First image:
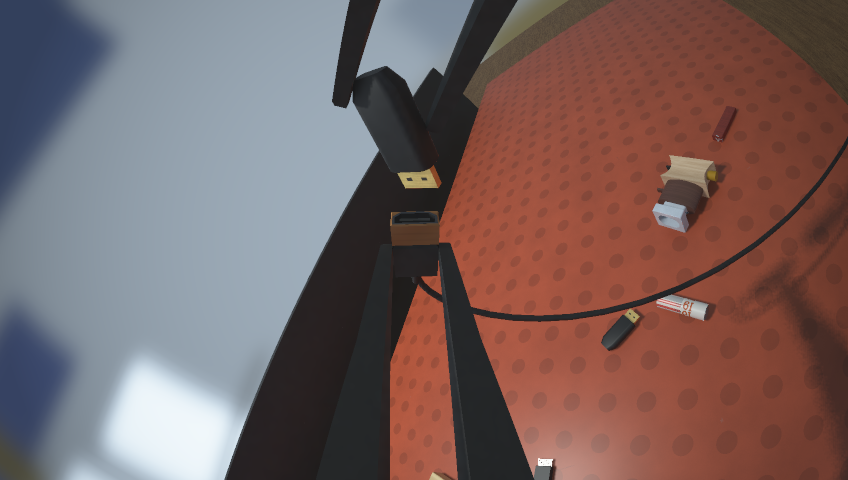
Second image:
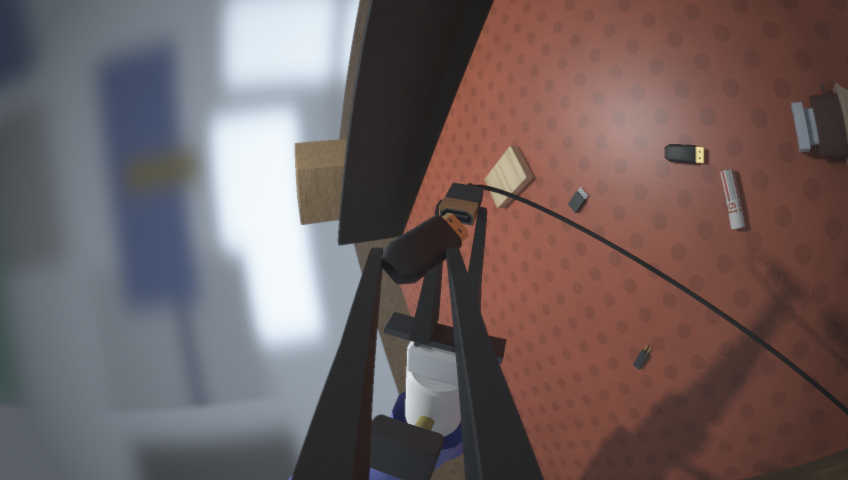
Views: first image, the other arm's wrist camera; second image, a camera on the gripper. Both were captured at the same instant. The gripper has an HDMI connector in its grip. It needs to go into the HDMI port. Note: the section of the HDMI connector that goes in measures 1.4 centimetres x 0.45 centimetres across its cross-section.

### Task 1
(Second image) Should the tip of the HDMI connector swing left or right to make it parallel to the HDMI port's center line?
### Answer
left
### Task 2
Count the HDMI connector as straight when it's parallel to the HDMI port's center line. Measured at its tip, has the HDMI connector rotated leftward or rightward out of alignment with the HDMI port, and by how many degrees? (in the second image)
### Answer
Rightward, 21°
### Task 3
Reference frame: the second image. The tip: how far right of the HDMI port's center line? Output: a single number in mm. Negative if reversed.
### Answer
2.6
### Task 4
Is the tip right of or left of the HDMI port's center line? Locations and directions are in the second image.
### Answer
right
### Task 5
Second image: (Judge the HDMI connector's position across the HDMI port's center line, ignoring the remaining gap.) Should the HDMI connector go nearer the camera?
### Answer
No
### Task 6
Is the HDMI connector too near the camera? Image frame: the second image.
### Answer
Yes
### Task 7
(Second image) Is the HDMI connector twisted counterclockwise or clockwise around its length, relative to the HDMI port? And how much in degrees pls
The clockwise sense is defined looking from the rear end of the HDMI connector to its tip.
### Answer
clockwise, 31 degrees
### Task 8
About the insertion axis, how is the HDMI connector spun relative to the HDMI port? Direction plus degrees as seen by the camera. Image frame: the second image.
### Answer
CW 31°
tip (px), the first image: [424, 184]
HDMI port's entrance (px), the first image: [414, 217]
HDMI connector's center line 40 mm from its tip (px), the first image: [373, 81]
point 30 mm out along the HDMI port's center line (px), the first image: [412, 143]
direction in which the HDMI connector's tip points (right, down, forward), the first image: [0.37, 0.67, 0.64]
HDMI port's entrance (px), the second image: [456, 216]
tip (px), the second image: [458, 224]
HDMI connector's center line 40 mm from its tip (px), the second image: [396, 267]
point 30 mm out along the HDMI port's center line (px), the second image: [439, 251]
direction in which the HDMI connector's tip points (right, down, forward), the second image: [0.64, -0.43, 0.64]
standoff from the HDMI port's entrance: 12.3 mm
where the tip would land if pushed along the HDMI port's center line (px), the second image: [464, 211]
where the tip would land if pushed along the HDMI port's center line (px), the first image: [424, 211]
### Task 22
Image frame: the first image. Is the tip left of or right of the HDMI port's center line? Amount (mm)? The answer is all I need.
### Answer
right, 3.6 mm
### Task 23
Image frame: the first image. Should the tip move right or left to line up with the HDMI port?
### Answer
left
